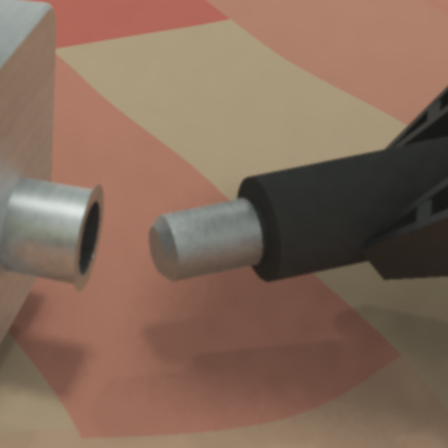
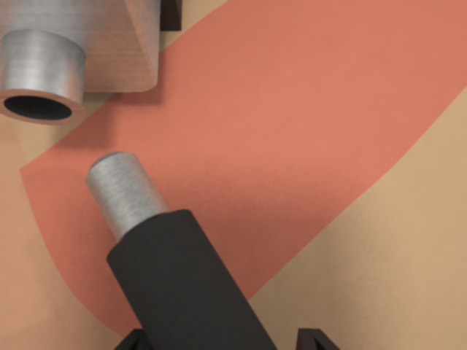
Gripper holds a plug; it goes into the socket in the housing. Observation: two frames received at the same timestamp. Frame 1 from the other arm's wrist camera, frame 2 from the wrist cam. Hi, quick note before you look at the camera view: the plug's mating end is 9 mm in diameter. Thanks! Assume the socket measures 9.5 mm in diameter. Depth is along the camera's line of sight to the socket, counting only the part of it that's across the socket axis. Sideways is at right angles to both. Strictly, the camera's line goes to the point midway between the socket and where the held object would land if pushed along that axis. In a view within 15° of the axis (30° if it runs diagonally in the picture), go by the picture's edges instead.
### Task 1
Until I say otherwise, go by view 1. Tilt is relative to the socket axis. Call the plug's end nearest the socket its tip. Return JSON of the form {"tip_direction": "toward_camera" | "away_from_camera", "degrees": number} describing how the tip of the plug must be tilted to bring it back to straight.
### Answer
{"tip_direction": "away_from_camera", "degrees": 25}
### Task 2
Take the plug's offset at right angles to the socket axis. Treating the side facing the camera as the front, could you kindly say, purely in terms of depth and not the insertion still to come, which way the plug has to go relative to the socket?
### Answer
Toward the front
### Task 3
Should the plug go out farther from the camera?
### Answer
No
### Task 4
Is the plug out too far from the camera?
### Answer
Yes
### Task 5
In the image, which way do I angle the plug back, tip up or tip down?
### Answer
Tip up
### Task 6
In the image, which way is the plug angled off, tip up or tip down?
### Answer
Tip down
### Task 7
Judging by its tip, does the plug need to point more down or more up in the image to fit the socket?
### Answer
up
